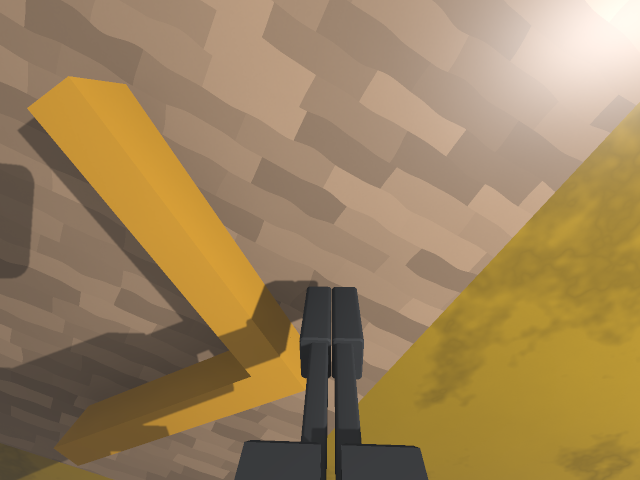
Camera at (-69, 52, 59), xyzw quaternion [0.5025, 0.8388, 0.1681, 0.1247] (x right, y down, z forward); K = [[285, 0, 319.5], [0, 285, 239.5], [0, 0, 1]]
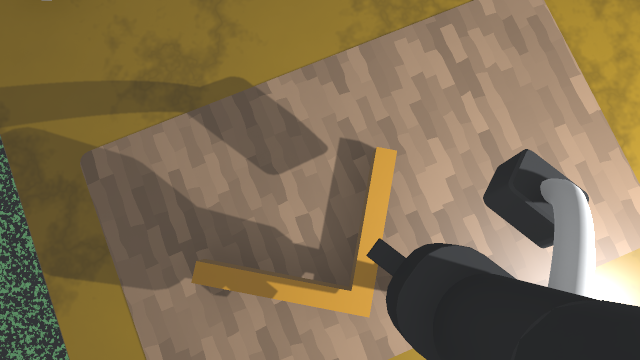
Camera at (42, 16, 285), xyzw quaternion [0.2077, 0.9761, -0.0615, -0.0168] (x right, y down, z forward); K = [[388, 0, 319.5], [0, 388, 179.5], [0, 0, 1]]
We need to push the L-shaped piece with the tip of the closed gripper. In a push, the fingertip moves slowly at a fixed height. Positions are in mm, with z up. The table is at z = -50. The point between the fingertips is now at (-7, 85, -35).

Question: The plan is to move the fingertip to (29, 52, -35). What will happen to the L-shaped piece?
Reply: It slides along with almost no turn.
